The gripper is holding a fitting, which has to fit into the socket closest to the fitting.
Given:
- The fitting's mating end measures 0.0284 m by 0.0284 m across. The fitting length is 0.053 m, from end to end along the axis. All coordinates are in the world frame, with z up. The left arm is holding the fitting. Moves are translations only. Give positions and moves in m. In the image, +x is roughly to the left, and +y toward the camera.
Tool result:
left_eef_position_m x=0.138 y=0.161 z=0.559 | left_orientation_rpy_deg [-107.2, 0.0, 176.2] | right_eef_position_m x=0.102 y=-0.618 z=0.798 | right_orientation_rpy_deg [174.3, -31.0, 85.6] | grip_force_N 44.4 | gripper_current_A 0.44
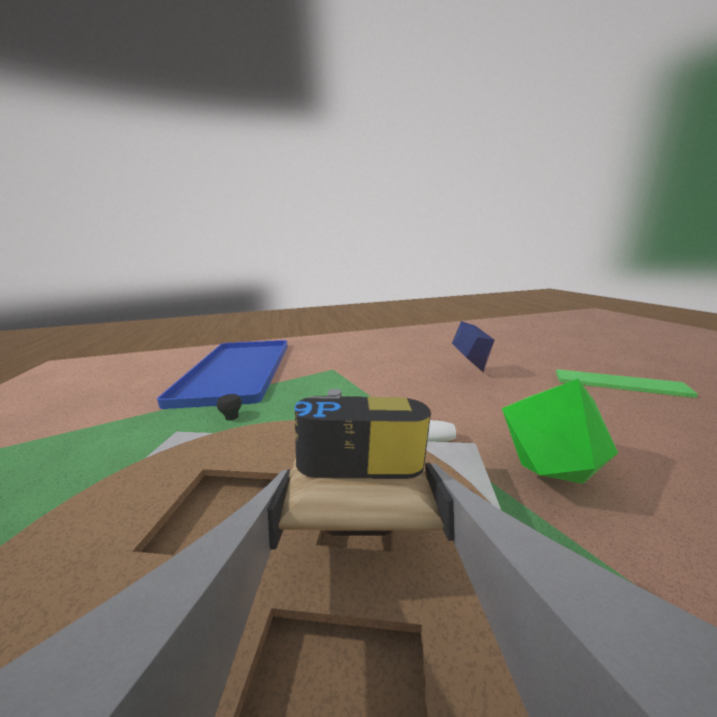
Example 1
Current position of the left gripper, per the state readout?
x=0.138 y=0.161 z=0.559
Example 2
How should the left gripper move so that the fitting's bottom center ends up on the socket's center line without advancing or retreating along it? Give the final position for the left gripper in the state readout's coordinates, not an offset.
x=0.137 y=0.153 z=0.559
